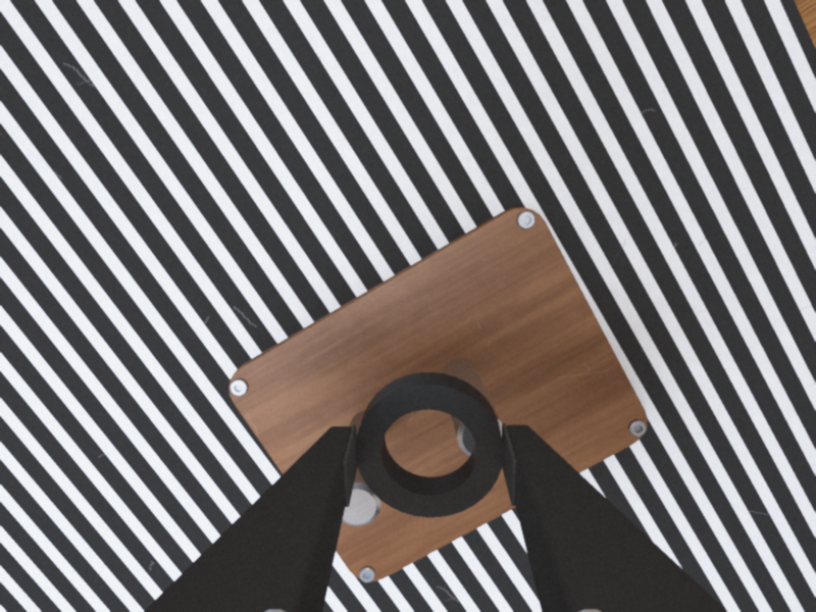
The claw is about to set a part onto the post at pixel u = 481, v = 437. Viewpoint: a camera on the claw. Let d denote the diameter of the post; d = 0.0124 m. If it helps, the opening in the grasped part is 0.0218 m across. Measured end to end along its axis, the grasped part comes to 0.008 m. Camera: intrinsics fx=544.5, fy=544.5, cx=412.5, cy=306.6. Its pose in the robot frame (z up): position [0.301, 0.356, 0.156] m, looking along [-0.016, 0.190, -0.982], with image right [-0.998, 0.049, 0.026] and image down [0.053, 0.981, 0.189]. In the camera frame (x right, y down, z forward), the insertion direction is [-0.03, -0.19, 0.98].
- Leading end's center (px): (429, 436)
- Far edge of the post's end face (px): (486, 455)
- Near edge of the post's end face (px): (477, 419)
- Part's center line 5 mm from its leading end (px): (429, 447)
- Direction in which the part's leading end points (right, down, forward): [0.06, -0.26, 0.96]
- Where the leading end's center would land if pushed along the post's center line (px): (428, 427)
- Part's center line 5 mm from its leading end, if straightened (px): (431, 446)
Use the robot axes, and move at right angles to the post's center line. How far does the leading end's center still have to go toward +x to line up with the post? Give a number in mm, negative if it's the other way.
-13
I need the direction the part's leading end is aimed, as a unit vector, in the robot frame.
[-0.09, -0.07, -0.99]
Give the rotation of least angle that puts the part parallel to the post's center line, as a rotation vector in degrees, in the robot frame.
[4, -5, 0]
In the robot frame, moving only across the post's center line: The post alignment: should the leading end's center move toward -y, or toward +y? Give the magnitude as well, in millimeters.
4 mm +y
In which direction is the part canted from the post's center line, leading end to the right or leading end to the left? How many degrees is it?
6° right
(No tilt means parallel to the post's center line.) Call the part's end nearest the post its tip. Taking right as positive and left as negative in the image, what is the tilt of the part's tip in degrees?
6°
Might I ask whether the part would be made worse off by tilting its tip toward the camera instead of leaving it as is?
Yes
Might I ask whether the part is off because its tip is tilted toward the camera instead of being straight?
Yes
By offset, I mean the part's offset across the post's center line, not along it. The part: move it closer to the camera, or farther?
Farther
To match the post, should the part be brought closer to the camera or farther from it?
Farther
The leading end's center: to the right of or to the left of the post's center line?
Left
